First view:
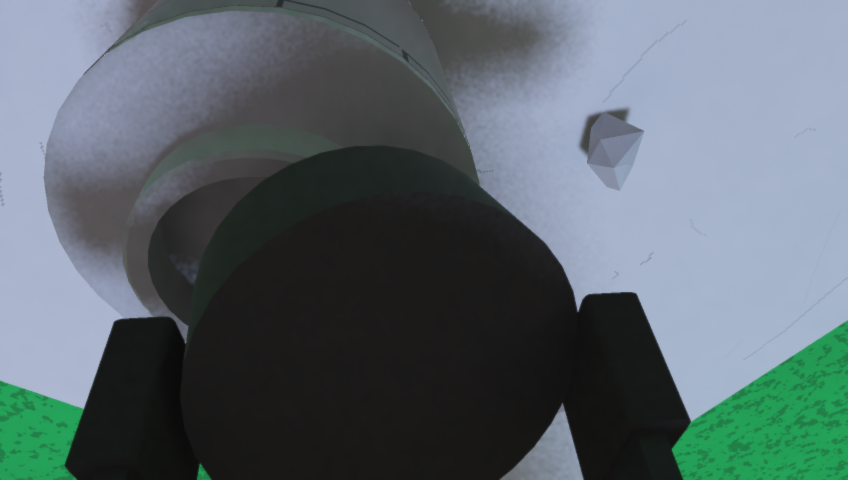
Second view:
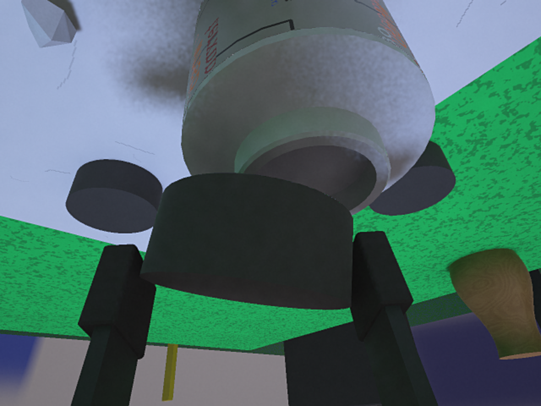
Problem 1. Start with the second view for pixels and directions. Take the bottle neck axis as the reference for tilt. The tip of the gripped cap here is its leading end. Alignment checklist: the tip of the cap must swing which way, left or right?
left
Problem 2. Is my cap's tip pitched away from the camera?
No.
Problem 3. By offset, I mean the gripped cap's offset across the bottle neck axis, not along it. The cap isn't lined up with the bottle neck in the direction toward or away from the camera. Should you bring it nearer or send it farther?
Farther
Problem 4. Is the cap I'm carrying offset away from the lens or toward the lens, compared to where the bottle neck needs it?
It's offset toward the lens.
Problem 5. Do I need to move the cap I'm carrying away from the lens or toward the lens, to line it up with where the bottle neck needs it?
I need to move it away from the lens.
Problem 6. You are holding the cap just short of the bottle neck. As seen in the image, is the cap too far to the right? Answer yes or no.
No
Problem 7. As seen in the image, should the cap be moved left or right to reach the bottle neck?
Right
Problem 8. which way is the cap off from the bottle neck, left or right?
left
